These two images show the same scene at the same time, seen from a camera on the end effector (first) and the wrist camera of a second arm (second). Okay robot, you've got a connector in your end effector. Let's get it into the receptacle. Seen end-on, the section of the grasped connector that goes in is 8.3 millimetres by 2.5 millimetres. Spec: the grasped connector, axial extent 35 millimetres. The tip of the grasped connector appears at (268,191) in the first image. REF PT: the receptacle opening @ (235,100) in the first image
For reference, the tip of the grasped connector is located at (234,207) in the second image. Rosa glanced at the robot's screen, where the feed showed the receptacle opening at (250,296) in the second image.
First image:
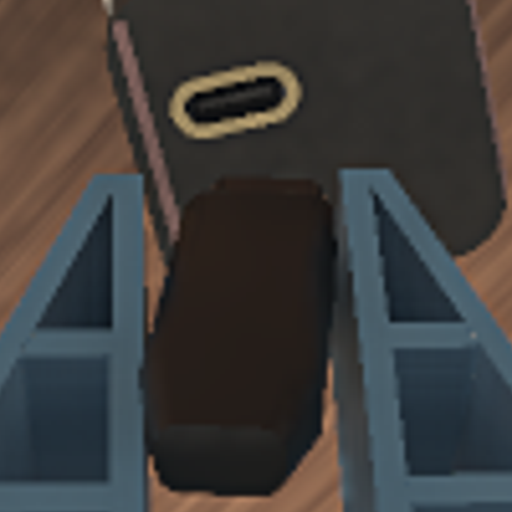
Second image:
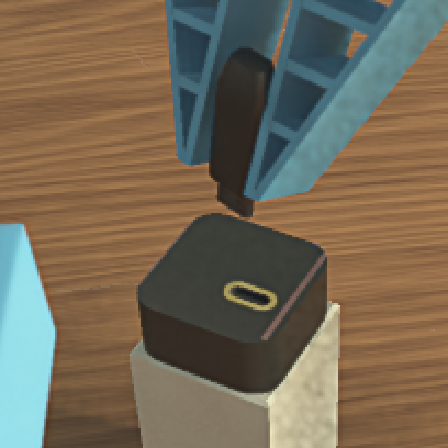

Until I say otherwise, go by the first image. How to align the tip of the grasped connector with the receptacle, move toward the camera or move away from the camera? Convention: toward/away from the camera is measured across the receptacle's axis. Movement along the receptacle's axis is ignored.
away
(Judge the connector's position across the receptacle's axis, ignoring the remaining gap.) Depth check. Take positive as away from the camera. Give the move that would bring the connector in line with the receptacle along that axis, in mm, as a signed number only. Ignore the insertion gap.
+1.5
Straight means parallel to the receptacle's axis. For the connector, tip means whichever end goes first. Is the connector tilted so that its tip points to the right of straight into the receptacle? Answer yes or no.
yes
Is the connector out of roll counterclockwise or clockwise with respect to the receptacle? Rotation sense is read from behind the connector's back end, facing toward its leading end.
clockwise
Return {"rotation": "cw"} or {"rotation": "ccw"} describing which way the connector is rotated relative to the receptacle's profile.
{"rotation": "cw"}
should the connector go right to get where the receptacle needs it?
no
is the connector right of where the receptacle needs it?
yes
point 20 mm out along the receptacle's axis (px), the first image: (246,192)
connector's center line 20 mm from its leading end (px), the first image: (244,326)
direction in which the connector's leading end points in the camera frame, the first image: [0.14, -0.49, 0.86]
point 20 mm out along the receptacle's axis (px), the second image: (246,220)
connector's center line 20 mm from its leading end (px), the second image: (243,126)
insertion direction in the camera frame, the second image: [-0.01, 0.70, 0.71]
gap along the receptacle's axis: 23.8 mm
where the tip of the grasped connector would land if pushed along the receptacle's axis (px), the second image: (239,297)
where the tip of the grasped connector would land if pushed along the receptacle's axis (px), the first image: (252,82)
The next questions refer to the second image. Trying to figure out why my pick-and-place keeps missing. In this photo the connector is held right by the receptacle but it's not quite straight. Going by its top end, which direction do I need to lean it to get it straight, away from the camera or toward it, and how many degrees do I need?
Away from the camera, 4.1°
